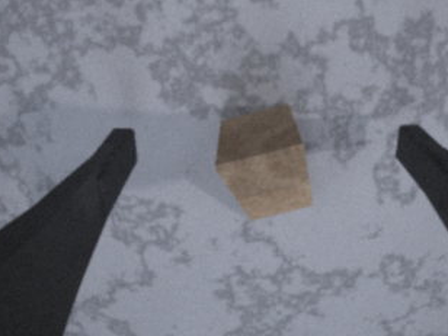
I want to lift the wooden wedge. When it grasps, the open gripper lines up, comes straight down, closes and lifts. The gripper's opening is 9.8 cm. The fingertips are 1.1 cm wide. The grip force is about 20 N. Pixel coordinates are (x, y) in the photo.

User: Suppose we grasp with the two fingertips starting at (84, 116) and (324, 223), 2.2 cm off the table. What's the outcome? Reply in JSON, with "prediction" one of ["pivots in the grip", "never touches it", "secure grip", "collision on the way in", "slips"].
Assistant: {"prediction": "slips"}
